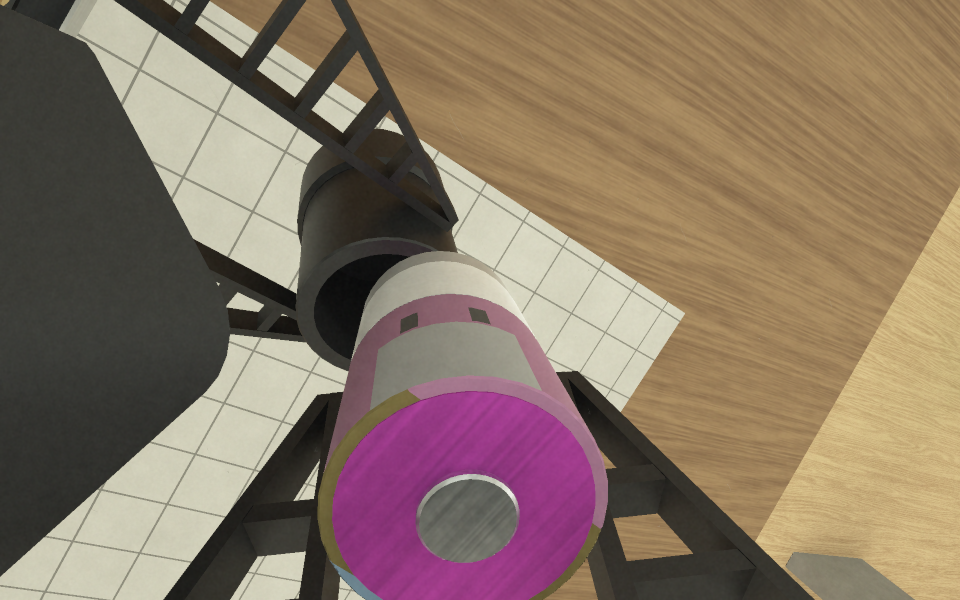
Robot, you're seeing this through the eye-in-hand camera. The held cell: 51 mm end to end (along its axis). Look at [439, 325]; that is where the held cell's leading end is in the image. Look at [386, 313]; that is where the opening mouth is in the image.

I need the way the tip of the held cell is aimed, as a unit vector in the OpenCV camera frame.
[-0.11, -0.29, 0.95]
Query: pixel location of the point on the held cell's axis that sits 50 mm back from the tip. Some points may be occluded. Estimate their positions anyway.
[467, 512]
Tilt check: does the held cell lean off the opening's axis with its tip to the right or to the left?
Right
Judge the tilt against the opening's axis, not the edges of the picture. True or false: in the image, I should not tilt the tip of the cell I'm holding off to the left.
False
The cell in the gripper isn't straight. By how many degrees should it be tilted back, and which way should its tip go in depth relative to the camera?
20°, tip toward the camera
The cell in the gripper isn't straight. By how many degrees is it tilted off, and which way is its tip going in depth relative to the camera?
20°, tip away from the camera
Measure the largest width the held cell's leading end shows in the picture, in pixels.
154 px
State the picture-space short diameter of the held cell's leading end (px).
144 px
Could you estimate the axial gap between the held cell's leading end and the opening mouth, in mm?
18.2 mm
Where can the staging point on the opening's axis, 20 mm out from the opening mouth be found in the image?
[393, 382]
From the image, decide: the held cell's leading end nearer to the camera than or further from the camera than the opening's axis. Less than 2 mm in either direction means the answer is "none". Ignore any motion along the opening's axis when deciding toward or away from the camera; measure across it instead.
Nearer
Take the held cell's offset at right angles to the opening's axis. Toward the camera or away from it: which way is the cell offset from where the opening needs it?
Toward
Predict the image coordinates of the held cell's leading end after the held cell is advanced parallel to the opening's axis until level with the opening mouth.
[427, 267]
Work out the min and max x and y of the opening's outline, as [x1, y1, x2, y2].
[313, 254, 454, 365]
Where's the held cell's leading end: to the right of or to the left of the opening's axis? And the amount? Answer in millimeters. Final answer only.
Right, 9.3 mm
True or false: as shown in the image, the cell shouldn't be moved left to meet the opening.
False
